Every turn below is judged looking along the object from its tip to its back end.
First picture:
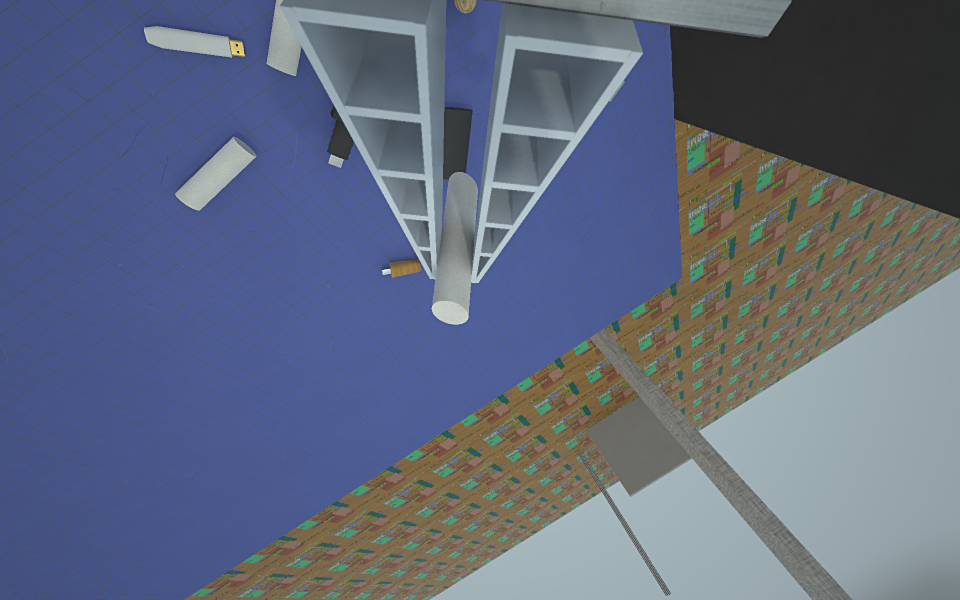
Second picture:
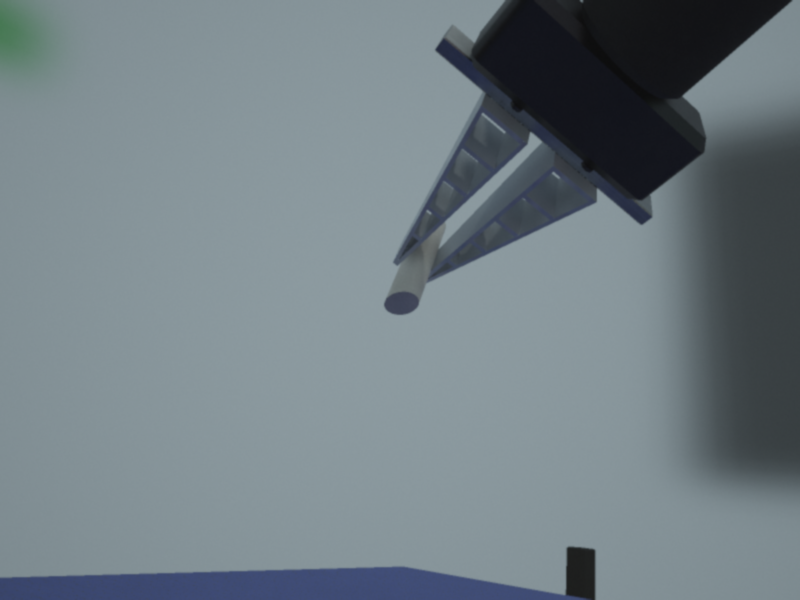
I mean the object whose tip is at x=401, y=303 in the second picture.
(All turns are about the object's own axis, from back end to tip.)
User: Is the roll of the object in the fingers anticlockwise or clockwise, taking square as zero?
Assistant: clockwise
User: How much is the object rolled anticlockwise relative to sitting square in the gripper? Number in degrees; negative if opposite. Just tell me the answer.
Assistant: -18
